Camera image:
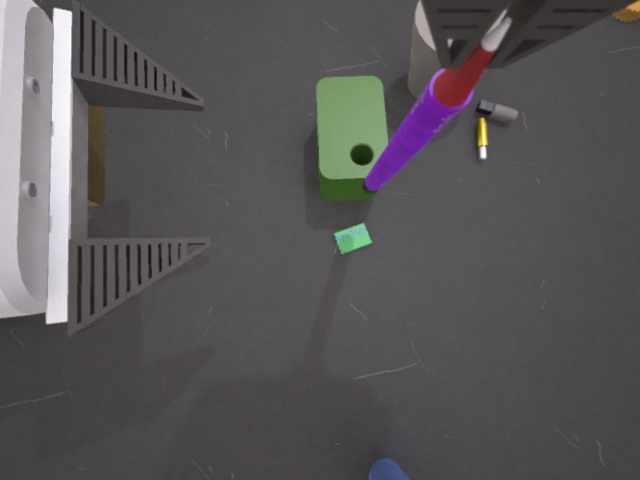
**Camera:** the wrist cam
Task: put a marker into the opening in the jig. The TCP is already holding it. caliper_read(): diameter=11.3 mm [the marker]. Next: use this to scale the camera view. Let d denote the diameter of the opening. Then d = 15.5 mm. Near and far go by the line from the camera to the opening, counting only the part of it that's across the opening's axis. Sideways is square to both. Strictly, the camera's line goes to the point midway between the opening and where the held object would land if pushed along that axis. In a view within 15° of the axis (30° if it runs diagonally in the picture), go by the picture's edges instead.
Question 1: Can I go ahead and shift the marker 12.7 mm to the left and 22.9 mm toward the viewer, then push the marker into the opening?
No. That move goes the wrong way. Tilt the marker's top 4 degrees to the left and 7 degrees away from the viewer, pivoting on its lower end. Shift the marker 12.7 mm to the left and 22.9 mm away from the viewer. Then slide it straight in.
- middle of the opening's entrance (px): (362, 154)
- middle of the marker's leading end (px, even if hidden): (370, 186)
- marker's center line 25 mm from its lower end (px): (378, 175)
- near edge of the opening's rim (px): (358, 164)
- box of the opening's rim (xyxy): [350, 144, 373, 164]
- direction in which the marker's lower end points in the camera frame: [-0.01, 0.04, 1.00]
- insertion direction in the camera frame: [0.00, 0.18, 0.98]
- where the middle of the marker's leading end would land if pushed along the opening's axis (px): (368, 190)
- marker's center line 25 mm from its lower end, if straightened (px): (378, 169)
